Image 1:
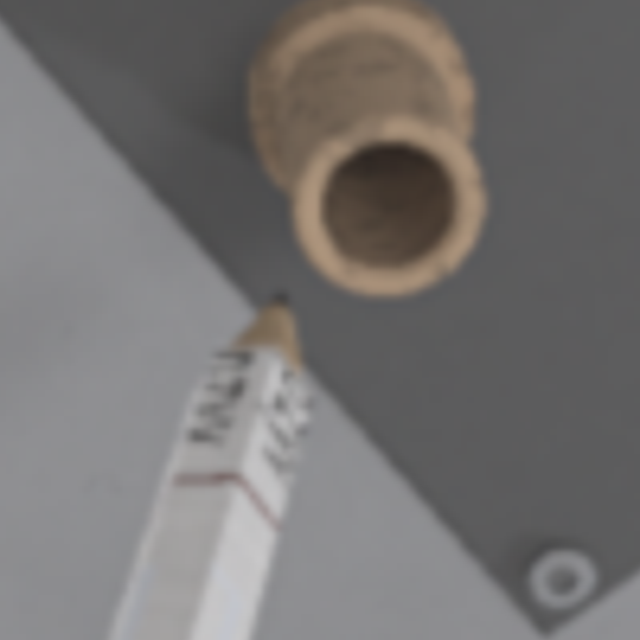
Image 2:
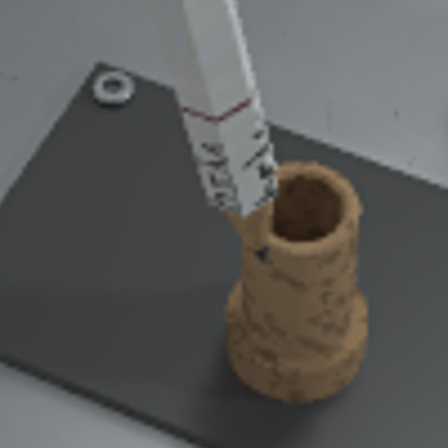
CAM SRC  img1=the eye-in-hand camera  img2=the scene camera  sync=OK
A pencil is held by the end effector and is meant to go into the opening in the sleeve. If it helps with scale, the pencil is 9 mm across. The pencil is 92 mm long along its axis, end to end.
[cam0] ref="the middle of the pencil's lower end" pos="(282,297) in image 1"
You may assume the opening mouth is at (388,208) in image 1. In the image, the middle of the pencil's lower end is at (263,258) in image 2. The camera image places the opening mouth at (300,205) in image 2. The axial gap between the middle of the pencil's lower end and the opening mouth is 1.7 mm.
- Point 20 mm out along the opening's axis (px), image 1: (414,302)
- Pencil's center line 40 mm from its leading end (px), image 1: (207,543)
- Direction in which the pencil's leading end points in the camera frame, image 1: [0.20, -0.48, 0.85]
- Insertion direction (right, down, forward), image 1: [0.02, -0.44, 0.90]
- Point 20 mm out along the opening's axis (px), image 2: (303,101)
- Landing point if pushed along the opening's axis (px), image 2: (263,266)
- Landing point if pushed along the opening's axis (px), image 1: (280,289)
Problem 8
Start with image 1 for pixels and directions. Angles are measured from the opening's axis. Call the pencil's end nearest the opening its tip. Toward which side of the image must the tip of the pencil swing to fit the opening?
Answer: Left
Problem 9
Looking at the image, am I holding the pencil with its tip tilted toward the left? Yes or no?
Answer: No
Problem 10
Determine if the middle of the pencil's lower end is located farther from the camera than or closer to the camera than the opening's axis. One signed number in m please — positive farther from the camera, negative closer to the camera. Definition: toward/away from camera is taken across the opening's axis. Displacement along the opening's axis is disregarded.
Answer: +0.005
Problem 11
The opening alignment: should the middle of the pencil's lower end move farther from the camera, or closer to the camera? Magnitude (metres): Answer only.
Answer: Closer, 0.005 m
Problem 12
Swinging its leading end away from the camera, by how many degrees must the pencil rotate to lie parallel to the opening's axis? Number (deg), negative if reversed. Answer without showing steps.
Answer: +1
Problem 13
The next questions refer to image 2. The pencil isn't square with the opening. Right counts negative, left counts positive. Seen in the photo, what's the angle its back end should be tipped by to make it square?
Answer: -8°
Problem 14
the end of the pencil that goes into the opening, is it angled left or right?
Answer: right
